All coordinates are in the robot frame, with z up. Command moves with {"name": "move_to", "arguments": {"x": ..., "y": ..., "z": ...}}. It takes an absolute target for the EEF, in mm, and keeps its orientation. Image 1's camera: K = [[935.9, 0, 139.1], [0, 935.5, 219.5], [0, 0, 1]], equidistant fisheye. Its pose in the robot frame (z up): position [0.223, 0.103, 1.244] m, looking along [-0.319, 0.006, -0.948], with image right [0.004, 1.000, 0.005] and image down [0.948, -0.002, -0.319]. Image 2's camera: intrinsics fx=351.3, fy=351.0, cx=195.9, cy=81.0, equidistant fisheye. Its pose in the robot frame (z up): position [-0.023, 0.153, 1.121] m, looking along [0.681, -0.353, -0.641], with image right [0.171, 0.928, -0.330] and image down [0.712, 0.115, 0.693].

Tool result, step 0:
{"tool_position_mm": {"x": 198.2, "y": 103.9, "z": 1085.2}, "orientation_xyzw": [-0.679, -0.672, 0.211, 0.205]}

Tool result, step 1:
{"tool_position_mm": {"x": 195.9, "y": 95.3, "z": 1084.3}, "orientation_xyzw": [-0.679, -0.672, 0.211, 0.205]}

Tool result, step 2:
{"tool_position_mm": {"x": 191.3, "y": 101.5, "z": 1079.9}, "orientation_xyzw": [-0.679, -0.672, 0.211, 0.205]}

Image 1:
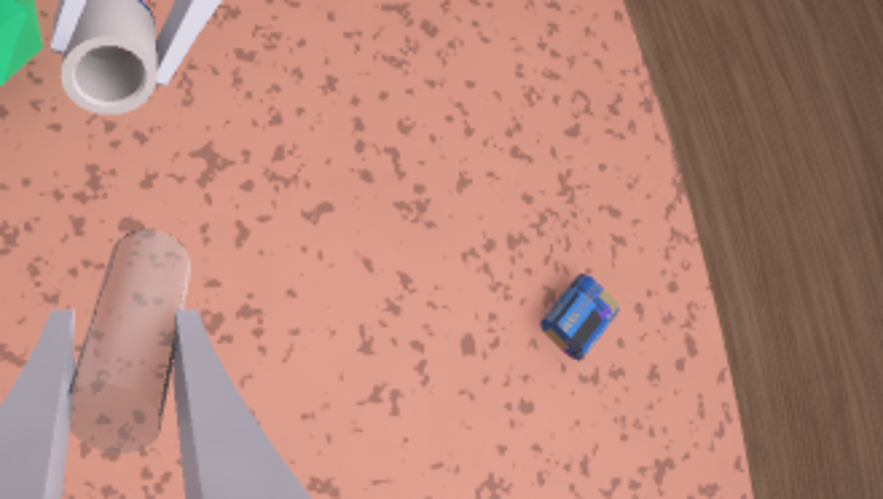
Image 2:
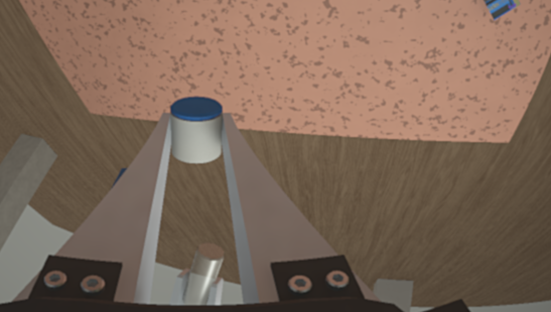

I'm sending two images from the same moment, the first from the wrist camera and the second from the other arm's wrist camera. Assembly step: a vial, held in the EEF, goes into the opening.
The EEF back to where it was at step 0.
{"name": "move_to", "arguments": {"x": 198.2, "y": 103.9, "z": 1085.2}}
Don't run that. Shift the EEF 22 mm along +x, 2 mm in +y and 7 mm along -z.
{"name": "move_to", "arguments": {"x": 213.3, "y": 103.5, "z": 1072.9}}
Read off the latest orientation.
[-0.679, -0.672, 0.211, 0.205]
